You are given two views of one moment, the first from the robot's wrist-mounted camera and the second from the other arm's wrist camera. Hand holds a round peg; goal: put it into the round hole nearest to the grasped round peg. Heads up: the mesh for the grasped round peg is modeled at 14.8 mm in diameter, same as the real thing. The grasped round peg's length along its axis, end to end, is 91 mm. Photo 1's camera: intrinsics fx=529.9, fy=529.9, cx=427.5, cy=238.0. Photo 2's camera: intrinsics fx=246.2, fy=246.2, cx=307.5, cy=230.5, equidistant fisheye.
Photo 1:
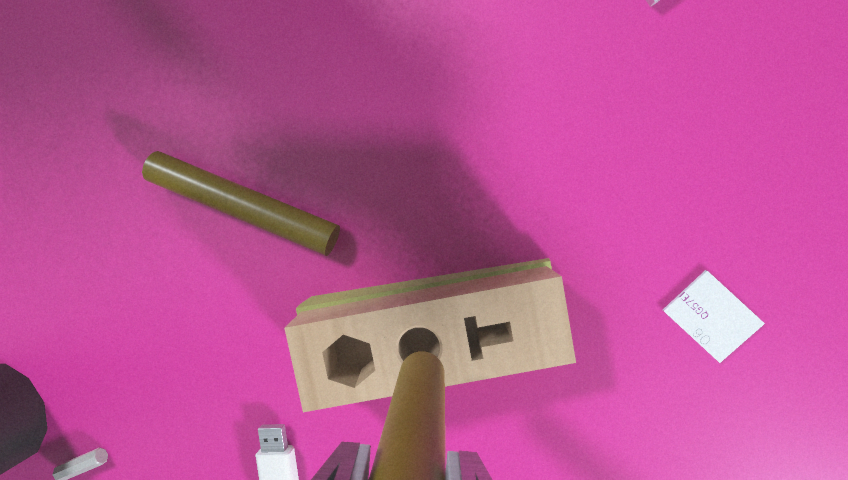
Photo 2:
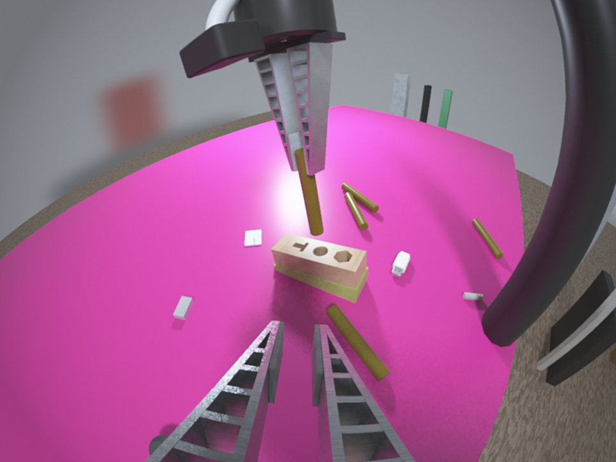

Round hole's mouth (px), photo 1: [419, 348]
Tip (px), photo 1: [422, 373]
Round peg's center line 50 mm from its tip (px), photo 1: [413, 435]
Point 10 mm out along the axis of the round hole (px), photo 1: [418, 357]
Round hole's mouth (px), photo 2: [320, 251]
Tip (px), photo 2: [316, 231]
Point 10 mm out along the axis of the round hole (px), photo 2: [319, 244]
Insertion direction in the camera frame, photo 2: [0.14, 0.81, 0.57]
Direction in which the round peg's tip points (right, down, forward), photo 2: [0.16, 0.77, 0.62]
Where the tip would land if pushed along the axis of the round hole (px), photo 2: [319, 250]
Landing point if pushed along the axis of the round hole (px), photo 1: [423, 349]
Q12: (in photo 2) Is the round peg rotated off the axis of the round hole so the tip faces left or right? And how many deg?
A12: Right, 1°
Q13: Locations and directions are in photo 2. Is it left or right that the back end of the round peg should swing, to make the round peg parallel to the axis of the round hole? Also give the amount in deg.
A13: Right, 1°
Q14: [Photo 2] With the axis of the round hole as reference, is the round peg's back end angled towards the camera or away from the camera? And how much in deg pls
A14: Towards, 4°
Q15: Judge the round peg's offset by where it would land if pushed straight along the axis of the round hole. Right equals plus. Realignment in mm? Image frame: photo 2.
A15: 1 mm
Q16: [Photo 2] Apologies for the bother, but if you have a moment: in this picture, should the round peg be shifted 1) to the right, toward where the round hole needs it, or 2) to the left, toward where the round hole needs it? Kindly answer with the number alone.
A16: 1
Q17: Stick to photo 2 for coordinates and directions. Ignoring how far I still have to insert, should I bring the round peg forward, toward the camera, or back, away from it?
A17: I should bring it forward.
